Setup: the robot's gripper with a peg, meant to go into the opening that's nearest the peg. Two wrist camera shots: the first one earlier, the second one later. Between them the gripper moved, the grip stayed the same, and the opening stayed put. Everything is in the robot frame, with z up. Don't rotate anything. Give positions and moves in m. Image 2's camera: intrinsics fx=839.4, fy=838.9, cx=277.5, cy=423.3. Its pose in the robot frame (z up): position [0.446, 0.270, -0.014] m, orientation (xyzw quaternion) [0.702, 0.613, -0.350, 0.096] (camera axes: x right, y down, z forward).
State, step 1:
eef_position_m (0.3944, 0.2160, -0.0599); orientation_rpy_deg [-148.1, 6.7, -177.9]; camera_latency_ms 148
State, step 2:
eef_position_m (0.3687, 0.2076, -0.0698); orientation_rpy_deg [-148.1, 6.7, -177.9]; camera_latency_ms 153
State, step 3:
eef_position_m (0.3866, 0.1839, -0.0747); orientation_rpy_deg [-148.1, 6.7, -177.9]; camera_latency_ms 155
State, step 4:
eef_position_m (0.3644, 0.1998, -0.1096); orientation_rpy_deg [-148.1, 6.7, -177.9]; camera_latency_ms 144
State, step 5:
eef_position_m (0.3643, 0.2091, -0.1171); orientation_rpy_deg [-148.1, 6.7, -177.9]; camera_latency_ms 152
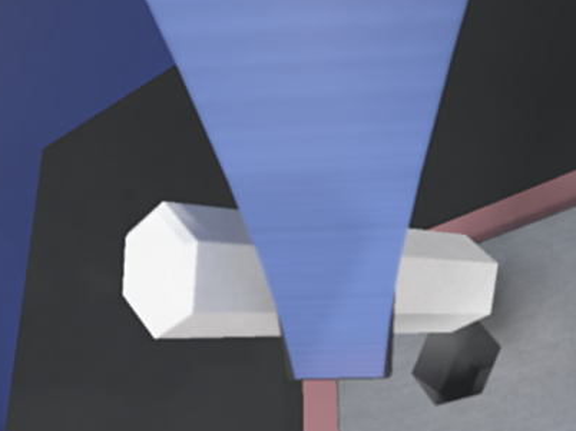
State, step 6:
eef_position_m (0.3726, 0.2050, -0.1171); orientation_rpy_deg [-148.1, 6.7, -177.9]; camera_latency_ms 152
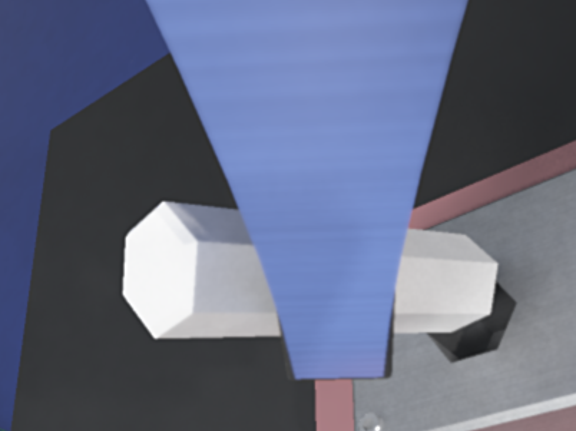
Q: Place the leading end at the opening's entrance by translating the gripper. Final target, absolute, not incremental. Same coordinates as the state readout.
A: (0.3771, 0.2035, -0.1230)
